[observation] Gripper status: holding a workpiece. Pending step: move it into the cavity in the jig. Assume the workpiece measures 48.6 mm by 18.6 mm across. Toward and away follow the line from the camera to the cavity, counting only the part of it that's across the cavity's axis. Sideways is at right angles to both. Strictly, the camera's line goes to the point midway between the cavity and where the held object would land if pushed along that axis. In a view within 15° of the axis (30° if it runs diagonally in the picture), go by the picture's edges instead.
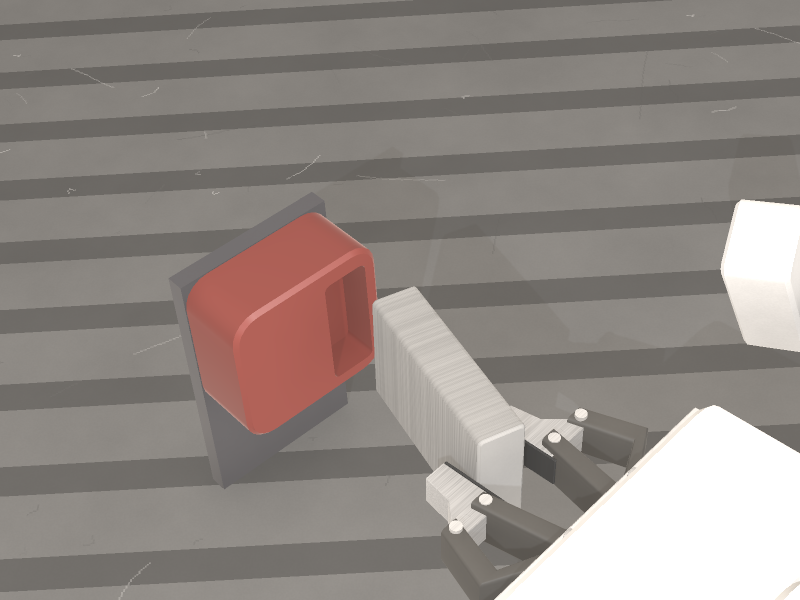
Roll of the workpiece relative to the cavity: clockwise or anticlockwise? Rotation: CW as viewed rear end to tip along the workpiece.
Clockwise
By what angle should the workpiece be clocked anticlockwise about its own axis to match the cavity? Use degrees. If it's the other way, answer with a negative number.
2
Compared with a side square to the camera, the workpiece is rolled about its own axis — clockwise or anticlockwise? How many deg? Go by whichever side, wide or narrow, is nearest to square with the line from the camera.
Clockwise, 24°
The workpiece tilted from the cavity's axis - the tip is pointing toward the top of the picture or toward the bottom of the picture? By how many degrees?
Up, 12°
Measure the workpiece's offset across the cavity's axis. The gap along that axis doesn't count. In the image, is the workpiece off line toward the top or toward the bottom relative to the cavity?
Toward the top
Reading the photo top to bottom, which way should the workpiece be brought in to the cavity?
Toward the bottom
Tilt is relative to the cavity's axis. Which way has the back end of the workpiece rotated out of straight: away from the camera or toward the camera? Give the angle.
Toward the camera, 8°
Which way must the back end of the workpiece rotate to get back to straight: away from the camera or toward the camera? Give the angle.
Away from the camera, 8°
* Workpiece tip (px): (395, 338)
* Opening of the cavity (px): (349, 322)
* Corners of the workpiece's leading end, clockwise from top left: (373, 301), (413, 286), (415, 374), (377, 389)
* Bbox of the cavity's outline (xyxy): [324, 263, 372, 379]
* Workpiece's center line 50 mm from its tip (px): (459, 425)
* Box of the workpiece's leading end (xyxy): [373, 286, 415, 389]
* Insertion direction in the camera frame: [-0.67, -0.50, 0.55]
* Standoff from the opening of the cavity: 0.0214 m
